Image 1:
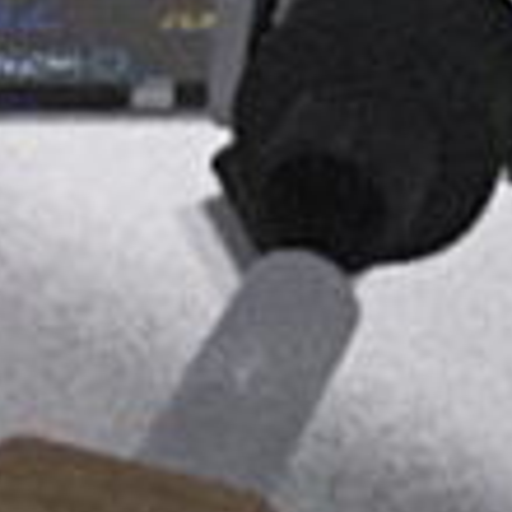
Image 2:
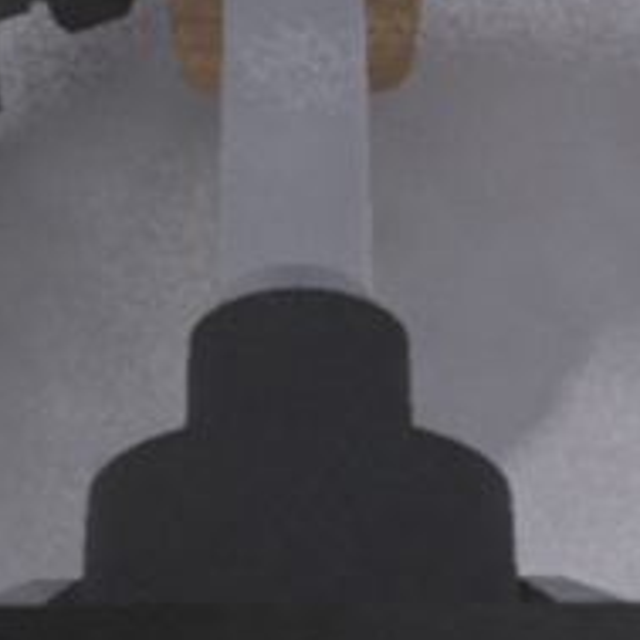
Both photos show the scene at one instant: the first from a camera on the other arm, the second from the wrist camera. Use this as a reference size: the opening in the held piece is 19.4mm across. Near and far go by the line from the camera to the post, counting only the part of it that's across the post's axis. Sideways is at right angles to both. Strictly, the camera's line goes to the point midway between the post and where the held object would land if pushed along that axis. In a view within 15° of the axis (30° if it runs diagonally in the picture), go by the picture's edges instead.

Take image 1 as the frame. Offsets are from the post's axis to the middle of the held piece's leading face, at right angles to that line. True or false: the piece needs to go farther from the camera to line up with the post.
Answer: True

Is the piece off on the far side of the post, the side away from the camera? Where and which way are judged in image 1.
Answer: No
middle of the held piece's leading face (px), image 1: [323, 209]
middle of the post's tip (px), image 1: [300, 304]
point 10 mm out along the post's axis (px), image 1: [321, 268]
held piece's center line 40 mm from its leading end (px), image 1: [397, 85]
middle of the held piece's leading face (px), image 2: [298, 347]
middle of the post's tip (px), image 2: [295, 308]
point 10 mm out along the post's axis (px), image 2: [295, 382]
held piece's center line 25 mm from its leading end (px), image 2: [299, 560]
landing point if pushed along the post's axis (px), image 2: [298, 261]
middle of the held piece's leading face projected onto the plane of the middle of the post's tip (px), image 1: [300, 248]
